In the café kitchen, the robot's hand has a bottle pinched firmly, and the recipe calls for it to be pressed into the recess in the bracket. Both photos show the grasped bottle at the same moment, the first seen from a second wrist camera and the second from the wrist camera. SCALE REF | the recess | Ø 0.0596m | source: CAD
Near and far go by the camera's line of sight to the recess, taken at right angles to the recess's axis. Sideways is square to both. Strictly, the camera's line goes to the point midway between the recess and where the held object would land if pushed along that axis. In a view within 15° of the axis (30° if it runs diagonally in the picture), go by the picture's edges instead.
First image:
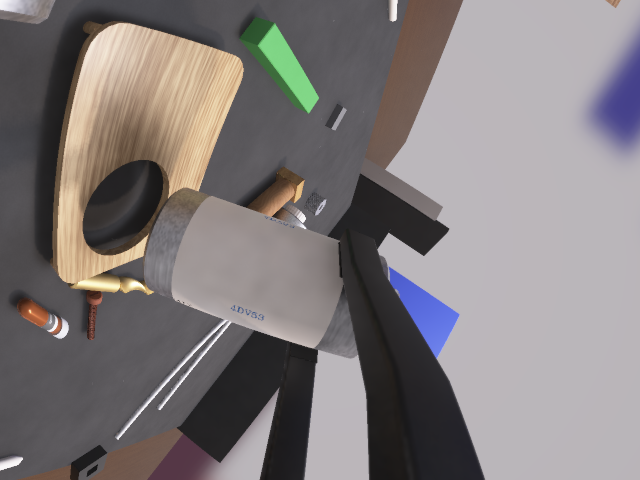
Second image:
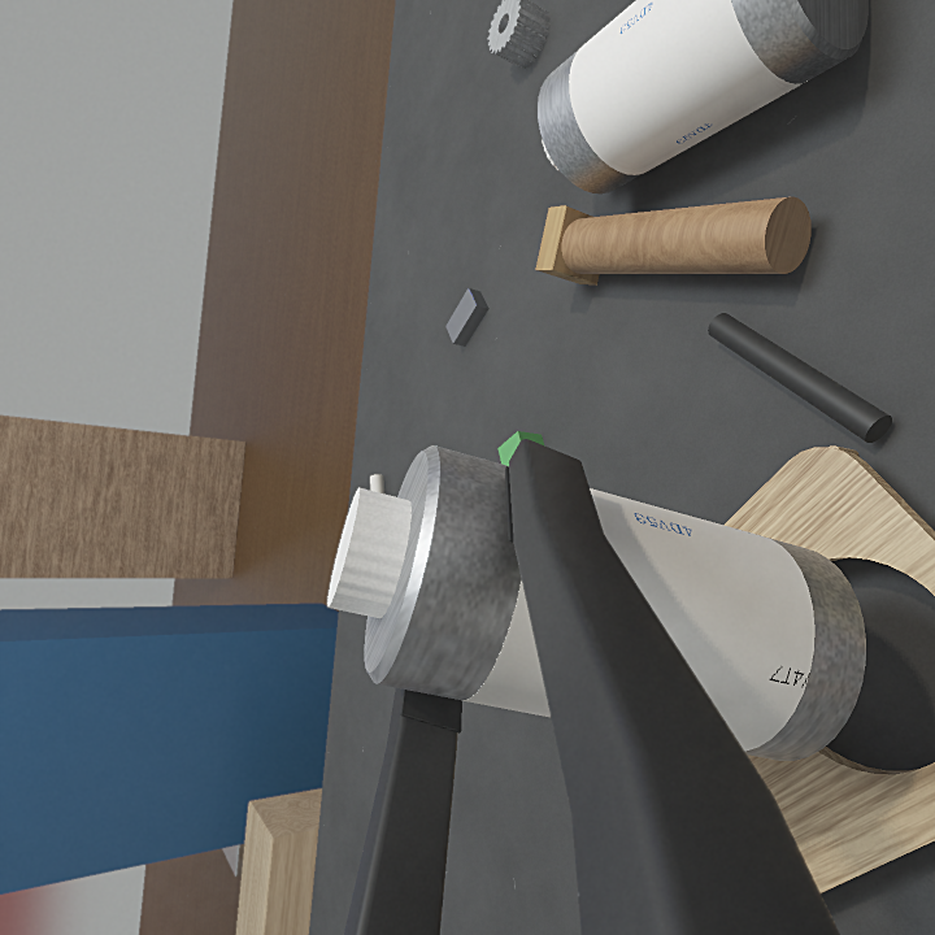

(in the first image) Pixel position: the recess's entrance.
(128, 210)
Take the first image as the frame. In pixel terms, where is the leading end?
(167, 238)
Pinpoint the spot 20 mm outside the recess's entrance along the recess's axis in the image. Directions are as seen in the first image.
(149, 229)
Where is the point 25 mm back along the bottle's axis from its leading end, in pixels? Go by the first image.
(211, 254)
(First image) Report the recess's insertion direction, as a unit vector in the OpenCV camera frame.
[-0.82, -0.55, 0.17]
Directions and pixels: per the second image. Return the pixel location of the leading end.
(785, 650)
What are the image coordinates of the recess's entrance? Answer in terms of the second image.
(853, 661)
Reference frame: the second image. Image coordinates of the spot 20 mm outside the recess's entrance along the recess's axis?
(814, 666)
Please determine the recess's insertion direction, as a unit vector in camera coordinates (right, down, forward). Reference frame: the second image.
[0.84, 0.09, 0.54]
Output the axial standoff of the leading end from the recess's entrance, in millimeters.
29.1 mm
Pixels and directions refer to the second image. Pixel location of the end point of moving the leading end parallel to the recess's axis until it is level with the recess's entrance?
(843, 644)
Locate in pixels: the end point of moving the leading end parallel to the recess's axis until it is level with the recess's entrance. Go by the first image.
(135, 209)
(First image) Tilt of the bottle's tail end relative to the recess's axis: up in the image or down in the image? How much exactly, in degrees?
Up, 19 deg
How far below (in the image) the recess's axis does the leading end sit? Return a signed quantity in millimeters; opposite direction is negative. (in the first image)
-2.8
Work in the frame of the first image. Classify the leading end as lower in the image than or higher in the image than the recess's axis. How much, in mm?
Higher, 2.8 mm
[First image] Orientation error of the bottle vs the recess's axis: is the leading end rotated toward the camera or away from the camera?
Toward
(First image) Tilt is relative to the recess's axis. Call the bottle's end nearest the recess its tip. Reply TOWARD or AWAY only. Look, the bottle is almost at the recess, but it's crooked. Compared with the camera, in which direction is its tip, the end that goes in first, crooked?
TOWARD
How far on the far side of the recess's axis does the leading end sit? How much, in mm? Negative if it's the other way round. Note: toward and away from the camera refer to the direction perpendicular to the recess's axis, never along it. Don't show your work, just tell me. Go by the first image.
+4.3
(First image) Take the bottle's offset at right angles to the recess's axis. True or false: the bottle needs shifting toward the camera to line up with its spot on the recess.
True
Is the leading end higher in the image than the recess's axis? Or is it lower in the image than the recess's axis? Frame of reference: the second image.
Higher
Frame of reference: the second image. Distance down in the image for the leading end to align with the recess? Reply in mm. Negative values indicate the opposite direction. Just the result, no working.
+5.0
